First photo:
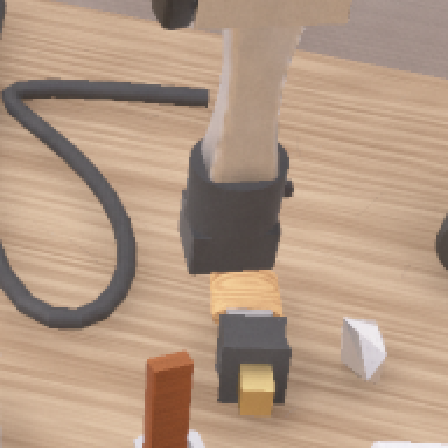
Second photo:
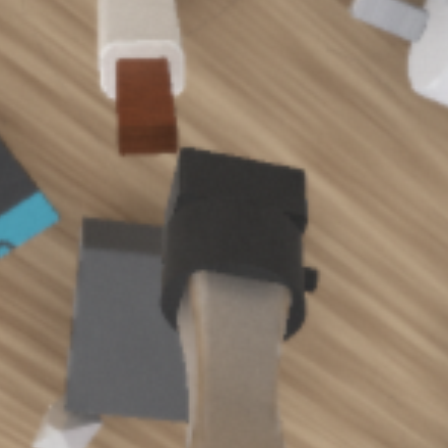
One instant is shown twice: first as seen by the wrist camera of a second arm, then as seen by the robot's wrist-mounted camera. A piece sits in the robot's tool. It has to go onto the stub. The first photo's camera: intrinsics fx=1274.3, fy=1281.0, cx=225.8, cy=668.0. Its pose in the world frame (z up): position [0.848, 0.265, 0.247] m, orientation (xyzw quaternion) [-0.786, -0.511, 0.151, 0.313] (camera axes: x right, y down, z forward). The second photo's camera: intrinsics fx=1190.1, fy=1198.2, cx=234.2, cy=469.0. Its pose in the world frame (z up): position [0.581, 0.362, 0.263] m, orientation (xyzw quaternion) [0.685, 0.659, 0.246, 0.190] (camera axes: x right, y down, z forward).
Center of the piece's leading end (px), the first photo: (225, 248)
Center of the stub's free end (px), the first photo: (170, 361)
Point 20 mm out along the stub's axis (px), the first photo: (175, 277)
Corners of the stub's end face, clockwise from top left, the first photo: (145, 359), (185, 350), (194, 362), (154, 372)
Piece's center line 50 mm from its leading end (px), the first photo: (260, 30)
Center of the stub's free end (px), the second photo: (147, 140)
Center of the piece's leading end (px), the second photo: (233, 194)
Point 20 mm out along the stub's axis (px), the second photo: (152, 192)
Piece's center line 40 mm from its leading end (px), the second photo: (233, 411)
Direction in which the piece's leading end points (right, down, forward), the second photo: [0.00, -0.78, 0.63]
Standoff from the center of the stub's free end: 23.8 mm
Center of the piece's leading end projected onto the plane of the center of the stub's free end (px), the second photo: (220, 132)
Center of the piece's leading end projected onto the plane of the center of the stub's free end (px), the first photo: (216, 348)

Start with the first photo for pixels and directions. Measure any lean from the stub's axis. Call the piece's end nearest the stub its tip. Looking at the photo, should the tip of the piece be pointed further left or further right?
It should be pointed further right.

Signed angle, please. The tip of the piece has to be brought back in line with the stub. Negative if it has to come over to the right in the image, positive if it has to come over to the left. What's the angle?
-2°

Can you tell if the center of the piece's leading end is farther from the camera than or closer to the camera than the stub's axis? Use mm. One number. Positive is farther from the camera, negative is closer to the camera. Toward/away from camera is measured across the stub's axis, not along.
5.8

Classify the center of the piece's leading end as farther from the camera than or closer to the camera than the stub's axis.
Farther

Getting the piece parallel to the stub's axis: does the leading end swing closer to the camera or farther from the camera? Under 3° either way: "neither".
Closer

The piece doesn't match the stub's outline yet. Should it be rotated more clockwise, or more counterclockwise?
It should be rotated more counterclockwise.

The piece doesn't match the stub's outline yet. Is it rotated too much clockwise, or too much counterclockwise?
It's rotated too much clockwise.
